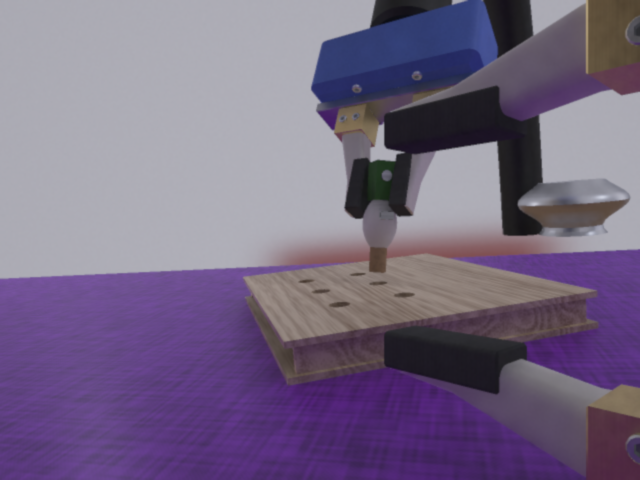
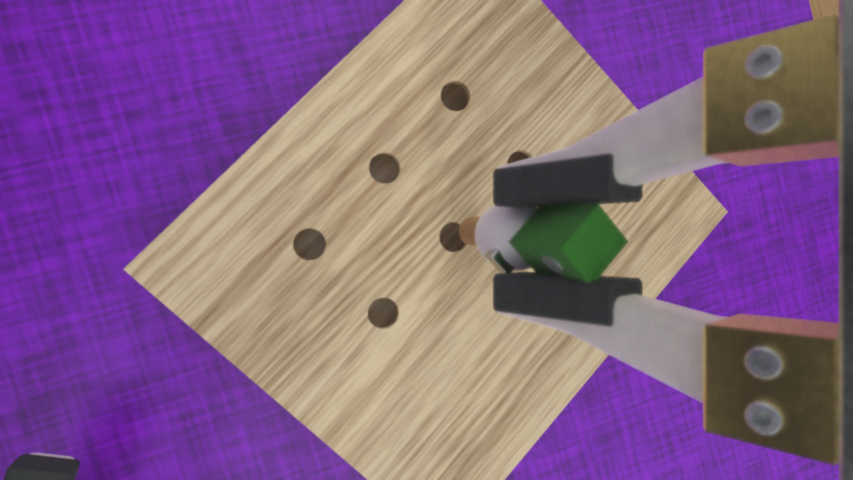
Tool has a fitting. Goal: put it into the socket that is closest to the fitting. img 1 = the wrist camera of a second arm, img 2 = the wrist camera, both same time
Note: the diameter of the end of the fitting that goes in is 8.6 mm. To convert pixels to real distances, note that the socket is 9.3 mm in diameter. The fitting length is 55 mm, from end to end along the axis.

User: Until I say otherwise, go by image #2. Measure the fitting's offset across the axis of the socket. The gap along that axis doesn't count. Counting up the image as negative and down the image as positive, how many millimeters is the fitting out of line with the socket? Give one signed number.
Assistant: -1.7 mm
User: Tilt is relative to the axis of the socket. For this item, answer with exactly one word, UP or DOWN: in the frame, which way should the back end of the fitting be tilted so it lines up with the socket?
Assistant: UP
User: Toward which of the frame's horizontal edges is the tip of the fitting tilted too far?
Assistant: Toward the top edge
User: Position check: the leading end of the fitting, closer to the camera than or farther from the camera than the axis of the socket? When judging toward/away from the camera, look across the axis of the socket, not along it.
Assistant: Farther
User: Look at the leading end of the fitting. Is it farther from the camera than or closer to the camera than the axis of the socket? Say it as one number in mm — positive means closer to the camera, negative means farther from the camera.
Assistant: -4.1
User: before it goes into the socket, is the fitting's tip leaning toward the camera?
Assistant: yes
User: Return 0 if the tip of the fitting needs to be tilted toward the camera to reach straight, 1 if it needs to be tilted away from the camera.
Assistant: 1
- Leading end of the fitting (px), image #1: (377, 272)
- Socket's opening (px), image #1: (378, 283)
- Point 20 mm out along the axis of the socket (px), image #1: (374, 243)
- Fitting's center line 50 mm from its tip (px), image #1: (382, 172)
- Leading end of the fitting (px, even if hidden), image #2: (471, 230)
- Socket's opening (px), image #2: (454, 237)
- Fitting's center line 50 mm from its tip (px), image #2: (577, 243)
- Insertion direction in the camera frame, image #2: [-0.20, 0.00, 0.98]
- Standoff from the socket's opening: 4.9 mm
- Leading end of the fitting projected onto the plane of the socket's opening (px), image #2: (466, 231)
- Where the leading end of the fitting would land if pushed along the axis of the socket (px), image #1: (378, 281)
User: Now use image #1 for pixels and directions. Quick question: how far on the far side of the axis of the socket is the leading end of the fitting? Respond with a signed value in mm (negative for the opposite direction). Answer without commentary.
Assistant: 4.4
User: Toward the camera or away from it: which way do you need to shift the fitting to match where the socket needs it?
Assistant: Toward
